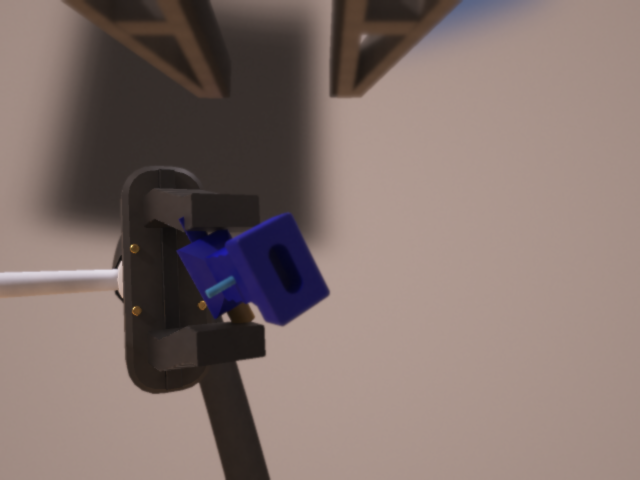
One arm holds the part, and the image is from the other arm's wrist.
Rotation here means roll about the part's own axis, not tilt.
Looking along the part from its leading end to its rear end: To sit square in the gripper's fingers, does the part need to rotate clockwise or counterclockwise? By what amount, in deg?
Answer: 26° clockwise
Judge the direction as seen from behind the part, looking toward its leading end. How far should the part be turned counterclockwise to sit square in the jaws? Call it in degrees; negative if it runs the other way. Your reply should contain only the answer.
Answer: 26
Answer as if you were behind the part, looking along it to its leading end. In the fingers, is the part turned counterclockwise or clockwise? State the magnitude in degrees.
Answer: 26° clockwise
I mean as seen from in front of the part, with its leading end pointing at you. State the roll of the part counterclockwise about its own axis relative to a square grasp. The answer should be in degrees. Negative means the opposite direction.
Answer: 26
